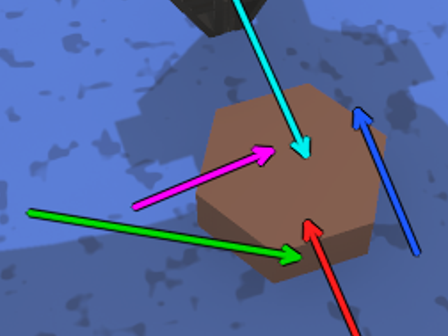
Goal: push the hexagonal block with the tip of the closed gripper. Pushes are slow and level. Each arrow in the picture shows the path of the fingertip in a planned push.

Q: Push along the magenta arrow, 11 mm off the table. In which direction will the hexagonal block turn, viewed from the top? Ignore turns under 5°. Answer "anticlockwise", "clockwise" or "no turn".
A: clockwise

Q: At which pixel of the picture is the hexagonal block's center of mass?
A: (291, 181)

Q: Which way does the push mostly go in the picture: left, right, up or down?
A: right

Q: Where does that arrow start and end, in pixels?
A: From (135, 207) to (270, 150)
